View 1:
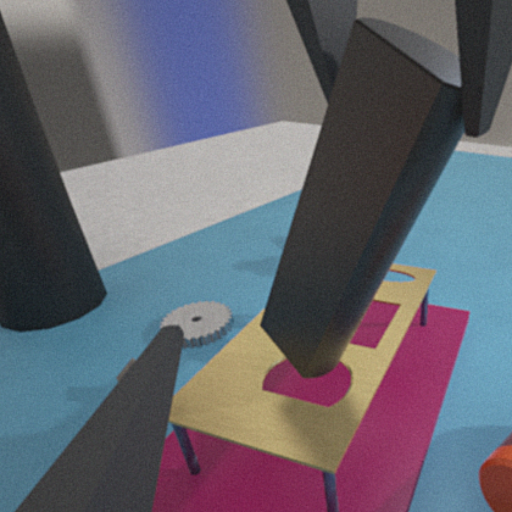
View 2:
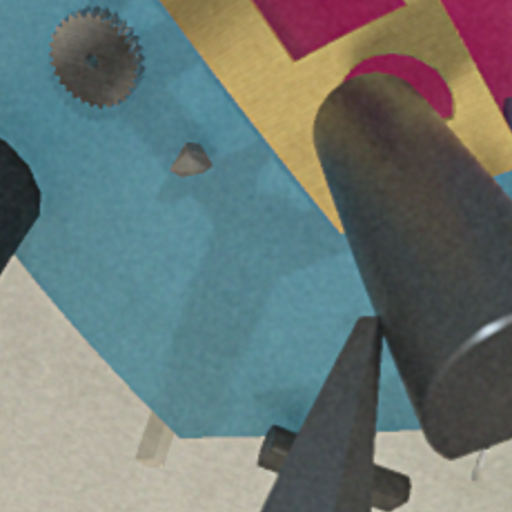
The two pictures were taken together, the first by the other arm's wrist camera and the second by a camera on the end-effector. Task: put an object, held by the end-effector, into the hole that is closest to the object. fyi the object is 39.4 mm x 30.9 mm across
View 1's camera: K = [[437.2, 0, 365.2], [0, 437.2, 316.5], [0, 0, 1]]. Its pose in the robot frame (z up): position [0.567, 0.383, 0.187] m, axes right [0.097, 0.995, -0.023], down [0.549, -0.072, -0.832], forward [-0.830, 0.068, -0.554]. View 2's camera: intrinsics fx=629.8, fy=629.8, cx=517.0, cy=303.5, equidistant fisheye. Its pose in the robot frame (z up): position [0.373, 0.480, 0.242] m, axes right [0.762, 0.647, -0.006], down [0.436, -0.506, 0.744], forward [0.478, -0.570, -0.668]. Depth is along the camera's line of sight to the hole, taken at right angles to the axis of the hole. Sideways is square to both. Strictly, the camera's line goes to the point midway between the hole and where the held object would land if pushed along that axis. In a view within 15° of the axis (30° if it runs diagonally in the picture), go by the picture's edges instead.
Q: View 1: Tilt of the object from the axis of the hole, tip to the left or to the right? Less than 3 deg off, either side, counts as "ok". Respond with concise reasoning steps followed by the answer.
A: Tip at [300, 343]
50 mm back along its center line: [334, 261]
If it were straight, that would be at [286, 240]
The difference has a component of 44.0 px to the right
At about 2.62 px/mm, that's 44.0 / 2.62 = 16.8 mm
Its rear end leans asin(16.8 / 50) = 20° that way, so its tip points to the left
So: Left
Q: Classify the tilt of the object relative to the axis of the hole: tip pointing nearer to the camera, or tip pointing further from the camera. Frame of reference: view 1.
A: Further
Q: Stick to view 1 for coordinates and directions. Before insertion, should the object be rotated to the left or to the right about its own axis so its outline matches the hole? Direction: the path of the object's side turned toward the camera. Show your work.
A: Across its tip, its midline runs from [275, 314] to [325, 373]
Matched to the hole, that would run from [264, 322] to [335, 364]
So it's rolled about 23° to the left
So: Right
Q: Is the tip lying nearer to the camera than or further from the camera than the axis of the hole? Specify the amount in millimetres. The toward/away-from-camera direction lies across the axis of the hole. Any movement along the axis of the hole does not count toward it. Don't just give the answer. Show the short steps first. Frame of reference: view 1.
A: View 1: tip at [300, 343], hole at [306, 379]
View 2: tip at [371, 128], hole at [394, 107]
Let g be the gap along the axis, d the offset away from view 1's camera, and s the offset to the right in view 1
s ≈ -0.9 mm
In view 1 it looks 16.6 mm out along the axis: 0.75 g + 0.66 d = 16.6
In view 2 it looks -5.2 mm across the axis (right is positive): -0.98 d + 0.22 s = -5.2
Solving: g = 17.6 mm, d = 5.1 mm
So: Further, 5.1 mm
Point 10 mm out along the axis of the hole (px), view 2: [389, 122]
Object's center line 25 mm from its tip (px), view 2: [388, 159]
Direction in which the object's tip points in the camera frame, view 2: [-0.40, -0.59, 0.70]
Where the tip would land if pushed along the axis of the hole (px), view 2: [380, 102]
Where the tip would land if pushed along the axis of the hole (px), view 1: [303, 372]
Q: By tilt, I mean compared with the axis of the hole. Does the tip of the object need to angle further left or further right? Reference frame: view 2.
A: Further right
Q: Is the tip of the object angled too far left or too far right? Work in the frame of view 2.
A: Too far left
